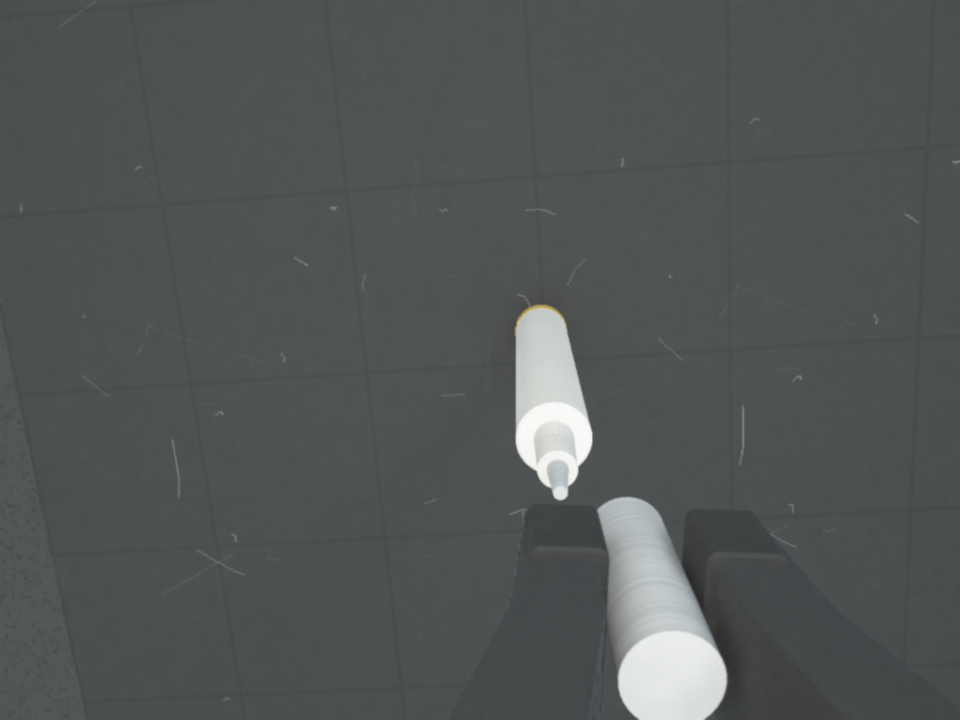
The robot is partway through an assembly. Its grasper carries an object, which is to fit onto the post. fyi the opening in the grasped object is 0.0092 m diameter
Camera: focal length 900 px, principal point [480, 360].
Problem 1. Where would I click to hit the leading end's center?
[625, 532]
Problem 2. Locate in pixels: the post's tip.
[560, 493]
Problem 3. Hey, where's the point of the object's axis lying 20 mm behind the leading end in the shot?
[643, 589]
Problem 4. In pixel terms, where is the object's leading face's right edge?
[663, 525]
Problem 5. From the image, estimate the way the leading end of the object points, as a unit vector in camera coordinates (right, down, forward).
[0.04, -0.20, 0.98]
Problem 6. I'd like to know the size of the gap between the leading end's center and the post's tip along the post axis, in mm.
12.3
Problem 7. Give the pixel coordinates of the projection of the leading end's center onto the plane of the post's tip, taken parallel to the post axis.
[617, 501]
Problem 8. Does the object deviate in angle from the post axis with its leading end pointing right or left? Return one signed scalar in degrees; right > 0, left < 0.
-1
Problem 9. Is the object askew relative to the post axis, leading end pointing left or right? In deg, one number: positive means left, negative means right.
+1
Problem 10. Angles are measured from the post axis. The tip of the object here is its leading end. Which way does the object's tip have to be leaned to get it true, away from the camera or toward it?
Toward
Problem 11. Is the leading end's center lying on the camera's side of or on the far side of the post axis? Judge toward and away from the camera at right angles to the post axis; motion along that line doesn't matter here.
far side
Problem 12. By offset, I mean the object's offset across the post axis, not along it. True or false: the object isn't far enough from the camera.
False
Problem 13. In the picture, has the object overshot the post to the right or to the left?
It has overshot to the right.
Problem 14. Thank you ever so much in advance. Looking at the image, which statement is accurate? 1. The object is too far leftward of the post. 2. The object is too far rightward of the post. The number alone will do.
2
